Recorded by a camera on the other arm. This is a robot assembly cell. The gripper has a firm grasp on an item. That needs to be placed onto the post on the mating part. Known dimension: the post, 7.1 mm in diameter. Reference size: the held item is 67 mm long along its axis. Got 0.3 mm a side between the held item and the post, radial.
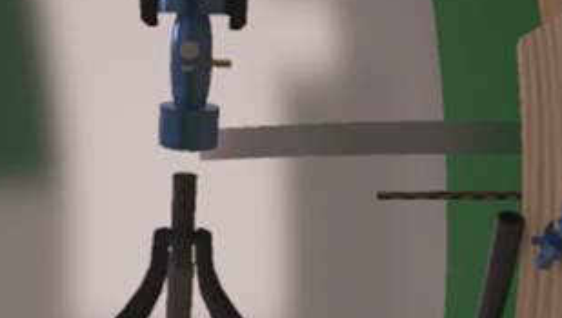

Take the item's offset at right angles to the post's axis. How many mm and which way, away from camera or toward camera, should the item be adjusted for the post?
7 mm toward the camera.
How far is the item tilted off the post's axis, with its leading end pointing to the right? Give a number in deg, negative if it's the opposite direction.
0
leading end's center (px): (188, 145)
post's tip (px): (185, 175)
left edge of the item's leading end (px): (158, 143)
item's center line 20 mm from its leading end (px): (190, 75)
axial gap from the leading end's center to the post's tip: 7 mm
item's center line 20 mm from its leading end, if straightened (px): (190, 75)
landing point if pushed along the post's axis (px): (187, 168)
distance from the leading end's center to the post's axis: 7 mm
